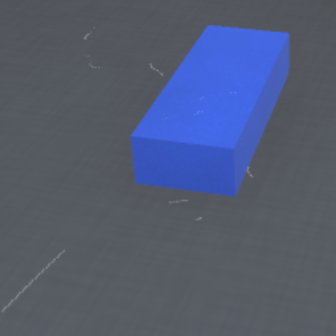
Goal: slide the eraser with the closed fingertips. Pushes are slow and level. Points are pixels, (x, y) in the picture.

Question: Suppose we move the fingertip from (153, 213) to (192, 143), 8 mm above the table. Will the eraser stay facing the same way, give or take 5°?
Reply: Yes
